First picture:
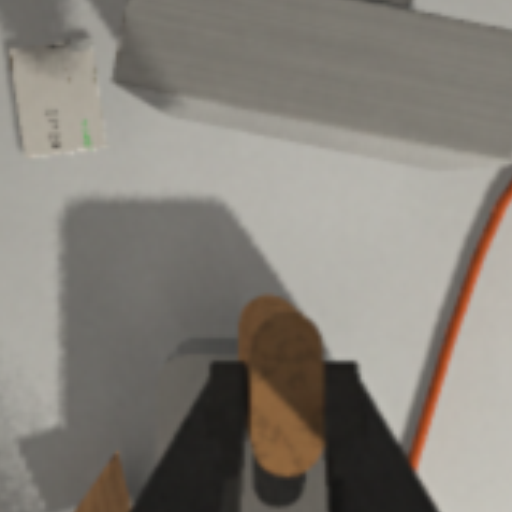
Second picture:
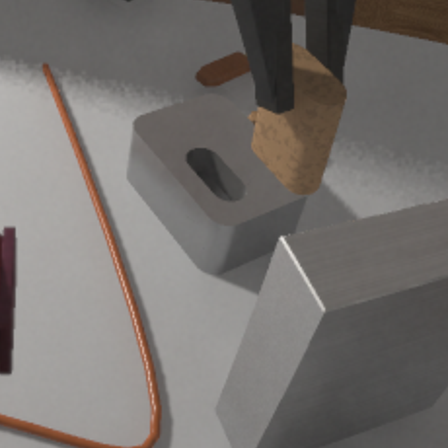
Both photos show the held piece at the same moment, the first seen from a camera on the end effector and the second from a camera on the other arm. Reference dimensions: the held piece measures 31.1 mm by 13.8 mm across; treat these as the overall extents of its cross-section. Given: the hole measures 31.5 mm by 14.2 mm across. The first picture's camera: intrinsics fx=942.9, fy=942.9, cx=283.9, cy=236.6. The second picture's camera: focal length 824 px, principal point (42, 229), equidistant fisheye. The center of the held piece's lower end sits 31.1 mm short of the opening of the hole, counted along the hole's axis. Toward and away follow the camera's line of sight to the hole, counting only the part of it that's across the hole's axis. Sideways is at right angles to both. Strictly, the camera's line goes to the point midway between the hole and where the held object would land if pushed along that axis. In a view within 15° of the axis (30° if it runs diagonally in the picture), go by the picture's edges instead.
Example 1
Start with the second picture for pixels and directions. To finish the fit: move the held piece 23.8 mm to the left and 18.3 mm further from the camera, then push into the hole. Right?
Not yet. Tilt the held piece's back end 2° to the right and 6° further from the camera, pivoting on its leading end. Then make that move, and guide it straight in.

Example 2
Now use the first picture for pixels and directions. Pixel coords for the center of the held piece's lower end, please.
(268, 361)

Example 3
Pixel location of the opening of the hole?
(279, 450)

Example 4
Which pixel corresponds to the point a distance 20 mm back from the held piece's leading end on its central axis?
(276, 375)

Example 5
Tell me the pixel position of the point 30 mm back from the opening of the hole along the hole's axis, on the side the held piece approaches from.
(278, 485)

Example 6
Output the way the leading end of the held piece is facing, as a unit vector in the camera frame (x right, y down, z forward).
[-0.10, -0.02, 0.99]

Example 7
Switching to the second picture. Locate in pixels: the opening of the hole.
(215, 173)

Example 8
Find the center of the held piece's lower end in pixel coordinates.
(285, 163)

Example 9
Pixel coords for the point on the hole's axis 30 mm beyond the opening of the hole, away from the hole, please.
(229, 115)

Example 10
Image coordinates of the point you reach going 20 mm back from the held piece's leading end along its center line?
(295, 122)

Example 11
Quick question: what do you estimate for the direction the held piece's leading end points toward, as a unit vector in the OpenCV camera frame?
[0.05, 0.60, 0.80]

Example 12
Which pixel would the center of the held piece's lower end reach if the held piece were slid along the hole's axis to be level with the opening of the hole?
(266, 223)

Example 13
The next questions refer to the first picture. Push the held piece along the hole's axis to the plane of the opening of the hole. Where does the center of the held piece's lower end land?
(270, 339)
